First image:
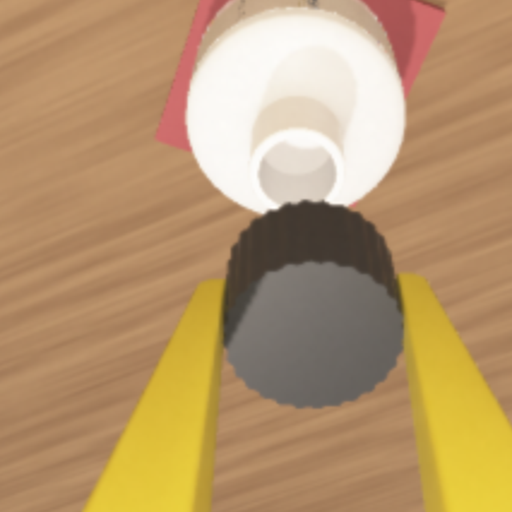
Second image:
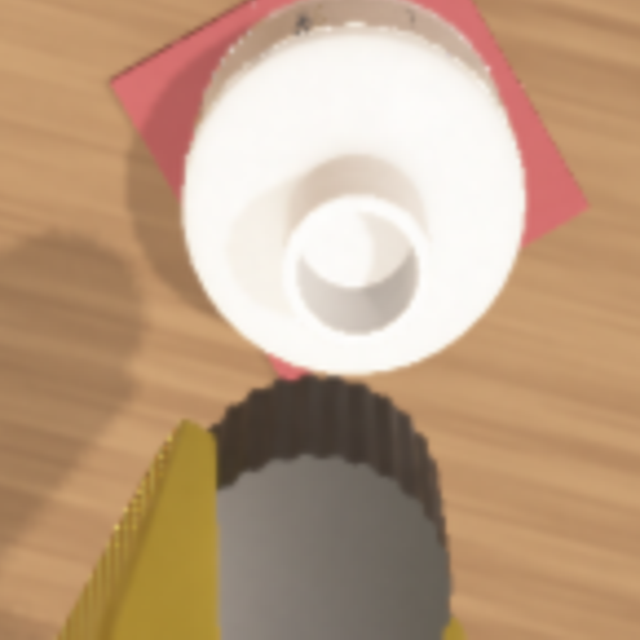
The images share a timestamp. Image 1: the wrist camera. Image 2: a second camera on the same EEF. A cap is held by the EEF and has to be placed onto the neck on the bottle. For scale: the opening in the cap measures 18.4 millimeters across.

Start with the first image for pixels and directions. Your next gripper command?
Move the cap 1 mm to the left and 6 mm away from the viewer. Then push it straight on.
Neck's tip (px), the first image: [297, 174]
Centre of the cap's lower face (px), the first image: [309, 273]
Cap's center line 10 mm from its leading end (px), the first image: [312, 314]
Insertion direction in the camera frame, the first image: [0.00, -0.57, 0.82]
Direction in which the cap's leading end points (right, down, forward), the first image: [-0.01, -0.58, 0.82]
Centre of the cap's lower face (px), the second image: [313, 502]
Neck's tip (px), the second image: [358, 273]
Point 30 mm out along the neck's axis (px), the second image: [364, 393]
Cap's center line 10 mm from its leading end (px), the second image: [312, 561]
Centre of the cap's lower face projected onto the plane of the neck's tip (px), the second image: [315, 309]
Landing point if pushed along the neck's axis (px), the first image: [304, 142]
